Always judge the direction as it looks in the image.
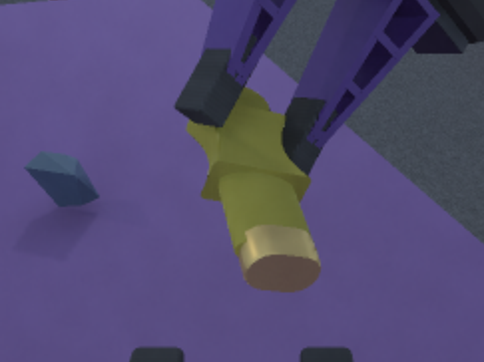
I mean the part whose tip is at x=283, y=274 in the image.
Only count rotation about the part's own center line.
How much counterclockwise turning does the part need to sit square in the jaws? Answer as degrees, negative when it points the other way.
-26
